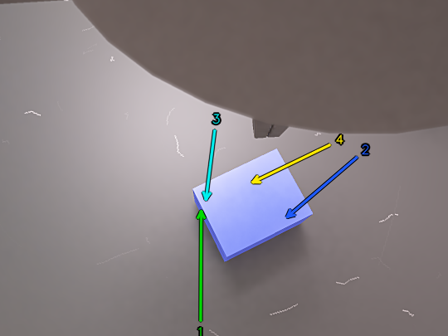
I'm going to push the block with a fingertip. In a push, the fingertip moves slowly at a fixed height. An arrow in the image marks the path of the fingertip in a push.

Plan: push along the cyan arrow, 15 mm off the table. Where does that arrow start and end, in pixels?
From [214, 130] to [205, 199]

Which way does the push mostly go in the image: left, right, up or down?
down

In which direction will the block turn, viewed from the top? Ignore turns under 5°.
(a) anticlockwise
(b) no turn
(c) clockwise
a
